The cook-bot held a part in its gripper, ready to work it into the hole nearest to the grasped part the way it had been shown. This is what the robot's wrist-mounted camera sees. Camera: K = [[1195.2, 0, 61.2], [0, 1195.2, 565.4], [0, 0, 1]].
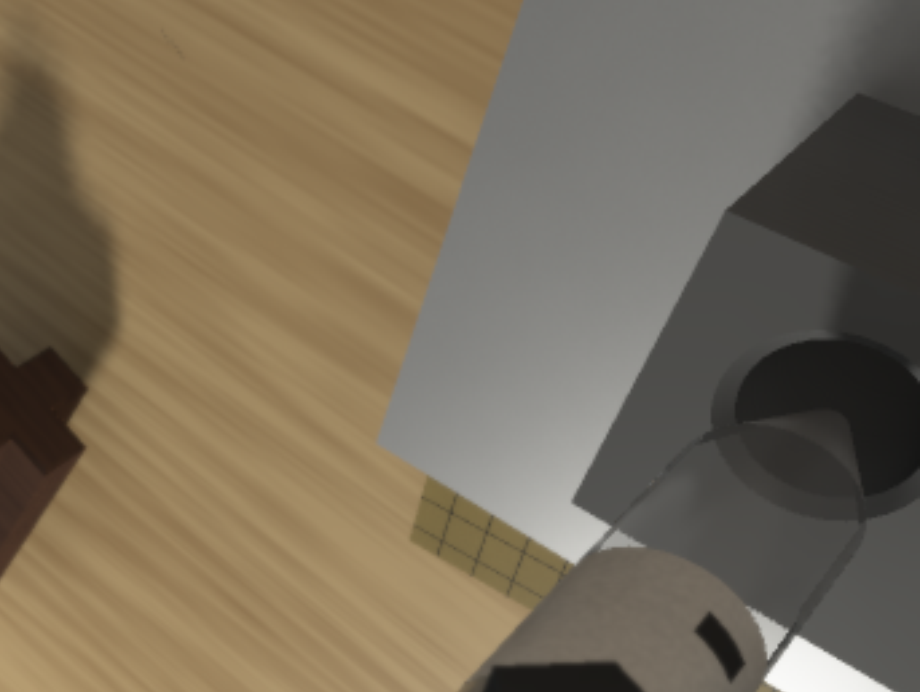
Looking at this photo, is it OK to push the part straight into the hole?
Yes. It's lined up and straight, so push it straight in.
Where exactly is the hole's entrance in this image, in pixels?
x=823, y=428
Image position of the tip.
x=825, y=427
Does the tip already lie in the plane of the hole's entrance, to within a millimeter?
yes
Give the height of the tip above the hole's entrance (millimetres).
0.2 mm
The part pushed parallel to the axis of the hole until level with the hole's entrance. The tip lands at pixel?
x=826, y=427
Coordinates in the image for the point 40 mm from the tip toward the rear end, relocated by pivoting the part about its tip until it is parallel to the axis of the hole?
x=669, y=617
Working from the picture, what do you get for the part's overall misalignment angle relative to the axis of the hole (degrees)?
0.3 deg
